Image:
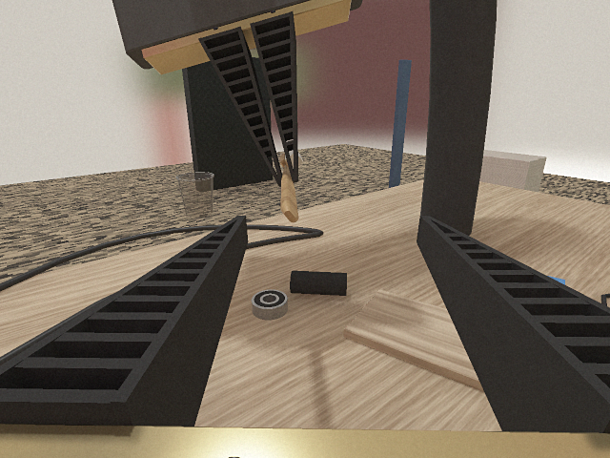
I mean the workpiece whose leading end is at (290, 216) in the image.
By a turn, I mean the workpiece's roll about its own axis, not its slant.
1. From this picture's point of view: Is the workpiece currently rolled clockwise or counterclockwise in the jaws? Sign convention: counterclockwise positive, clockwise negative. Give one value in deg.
22
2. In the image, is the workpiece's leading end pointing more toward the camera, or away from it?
toward
